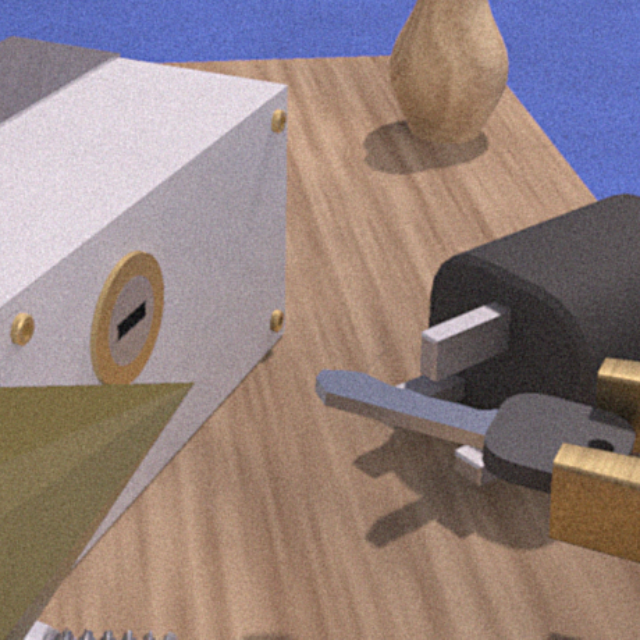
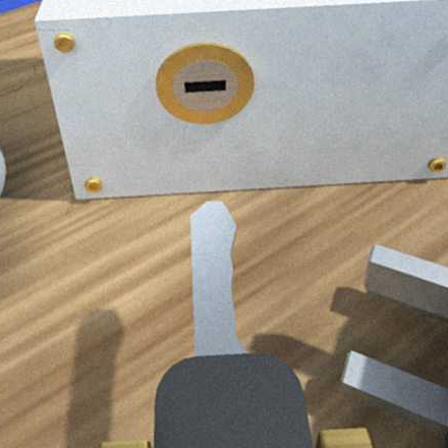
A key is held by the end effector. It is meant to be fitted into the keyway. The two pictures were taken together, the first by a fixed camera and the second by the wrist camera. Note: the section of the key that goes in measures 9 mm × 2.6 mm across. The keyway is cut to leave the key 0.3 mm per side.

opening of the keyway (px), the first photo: (131, 320)
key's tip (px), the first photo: (318, 380)
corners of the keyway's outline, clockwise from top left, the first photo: (116, 325), (145, 299), (146, 316), (117, 342)
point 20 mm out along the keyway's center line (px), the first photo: (243, 346)
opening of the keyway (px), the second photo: (205, 86)
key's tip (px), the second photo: (214, 205)
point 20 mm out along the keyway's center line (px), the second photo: (209, 145)
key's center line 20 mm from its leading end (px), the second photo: (222, 306)
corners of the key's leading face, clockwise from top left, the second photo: (206, 201), (221, 200), (221, 209), (207, 210)
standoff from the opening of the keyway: 33 mm
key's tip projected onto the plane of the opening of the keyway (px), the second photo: (206, 97)
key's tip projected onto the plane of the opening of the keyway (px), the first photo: (132, 337)

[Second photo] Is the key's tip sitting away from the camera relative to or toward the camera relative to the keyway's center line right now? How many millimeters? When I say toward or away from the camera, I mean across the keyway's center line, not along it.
3 mm away

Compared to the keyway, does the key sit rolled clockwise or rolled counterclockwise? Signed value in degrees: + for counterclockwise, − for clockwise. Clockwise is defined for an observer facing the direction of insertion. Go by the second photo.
-1

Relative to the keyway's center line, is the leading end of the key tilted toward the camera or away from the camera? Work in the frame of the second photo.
toward

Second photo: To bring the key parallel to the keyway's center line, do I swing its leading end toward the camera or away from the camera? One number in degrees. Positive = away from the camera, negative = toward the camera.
3

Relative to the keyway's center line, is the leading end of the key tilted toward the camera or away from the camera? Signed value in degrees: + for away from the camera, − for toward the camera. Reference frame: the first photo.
-1

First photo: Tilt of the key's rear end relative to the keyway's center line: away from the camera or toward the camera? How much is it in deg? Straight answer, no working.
1° away
